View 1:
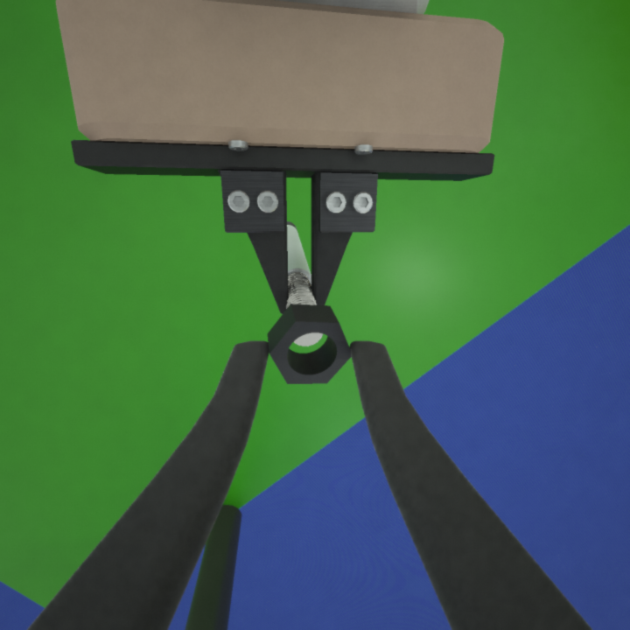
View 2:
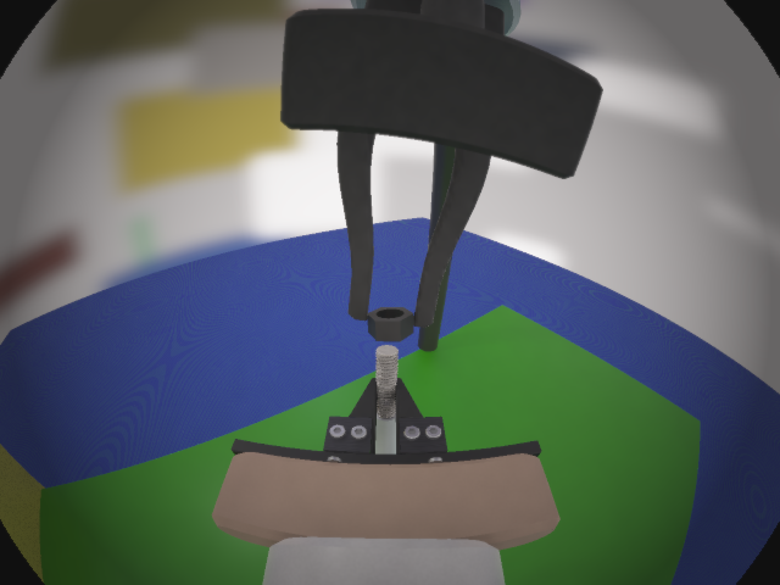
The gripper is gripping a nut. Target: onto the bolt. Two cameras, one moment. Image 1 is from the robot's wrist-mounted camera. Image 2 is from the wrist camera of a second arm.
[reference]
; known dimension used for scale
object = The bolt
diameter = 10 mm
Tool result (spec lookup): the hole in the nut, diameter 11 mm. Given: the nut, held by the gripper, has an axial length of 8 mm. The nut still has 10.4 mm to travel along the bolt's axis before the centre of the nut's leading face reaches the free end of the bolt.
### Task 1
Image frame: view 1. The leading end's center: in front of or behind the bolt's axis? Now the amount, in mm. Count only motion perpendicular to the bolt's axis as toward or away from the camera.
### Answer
6.0 mm in front

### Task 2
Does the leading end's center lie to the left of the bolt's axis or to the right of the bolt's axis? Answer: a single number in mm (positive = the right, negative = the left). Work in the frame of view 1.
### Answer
-0.3

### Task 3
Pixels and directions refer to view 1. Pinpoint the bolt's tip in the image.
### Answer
(306, 332)

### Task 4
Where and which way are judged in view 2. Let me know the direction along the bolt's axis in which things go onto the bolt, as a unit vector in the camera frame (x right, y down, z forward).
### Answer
[-0.02, 0.96, 0.29]

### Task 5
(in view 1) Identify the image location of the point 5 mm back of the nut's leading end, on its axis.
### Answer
(309, 345)

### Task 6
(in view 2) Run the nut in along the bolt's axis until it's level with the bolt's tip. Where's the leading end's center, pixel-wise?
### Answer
(390, 356)

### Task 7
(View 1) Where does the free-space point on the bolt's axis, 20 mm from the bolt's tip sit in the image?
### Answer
(315, 379)

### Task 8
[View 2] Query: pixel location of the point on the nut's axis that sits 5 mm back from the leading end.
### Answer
(390, 321)

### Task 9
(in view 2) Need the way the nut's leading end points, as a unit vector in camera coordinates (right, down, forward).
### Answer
[0.04, 0.96, 0.29]

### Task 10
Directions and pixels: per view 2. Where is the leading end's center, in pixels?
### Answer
(390, 333)

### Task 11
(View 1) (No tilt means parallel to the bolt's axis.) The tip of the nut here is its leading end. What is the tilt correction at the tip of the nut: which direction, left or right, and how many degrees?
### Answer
Right, 3.8°

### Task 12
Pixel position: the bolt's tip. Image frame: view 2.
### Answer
(387, 349)

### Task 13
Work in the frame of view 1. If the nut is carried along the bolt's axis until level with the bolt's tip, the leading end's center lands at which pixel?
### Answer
(302, 314)

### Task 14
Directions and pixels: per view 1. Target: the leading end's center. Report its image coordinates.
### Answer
(305, 334)

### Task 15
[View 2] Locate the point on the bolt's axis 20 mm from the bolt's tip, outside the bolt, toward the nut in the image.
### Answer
(388, 305)
